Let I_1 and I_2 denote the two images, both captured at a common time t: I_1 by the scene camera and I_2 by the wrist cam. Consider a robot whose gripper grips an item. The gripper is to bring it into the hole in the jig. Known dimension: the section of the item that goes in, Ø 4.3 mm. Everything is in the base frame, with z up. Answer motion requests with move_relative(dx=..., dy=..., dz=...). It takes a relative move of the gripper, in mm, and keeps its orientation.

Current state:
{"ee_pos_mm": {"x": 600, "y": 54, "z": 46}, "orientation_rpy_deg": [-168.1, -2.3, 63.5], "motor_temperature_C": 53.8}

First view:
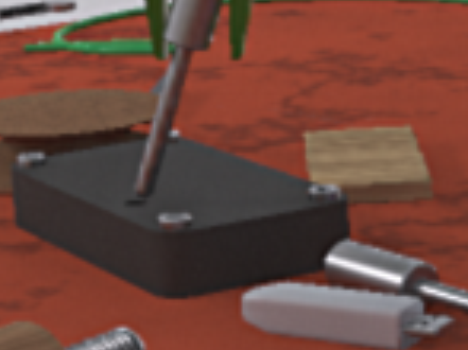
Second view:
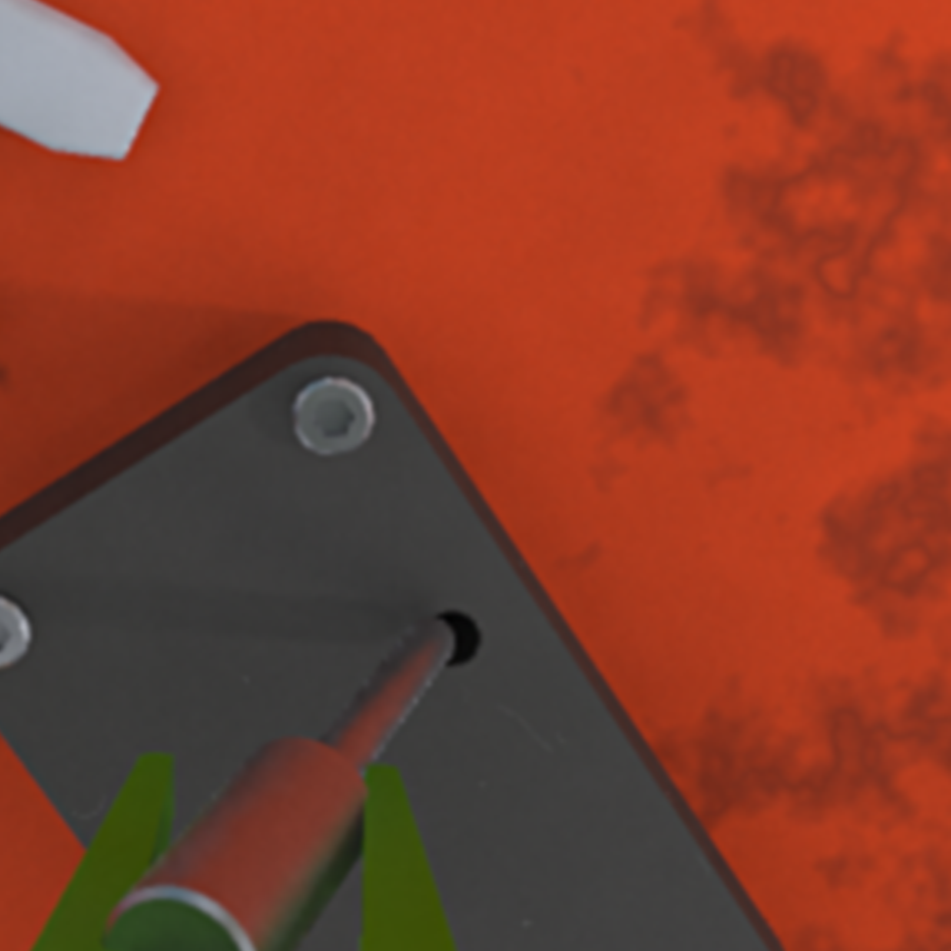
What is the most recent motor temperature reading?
53.8 C
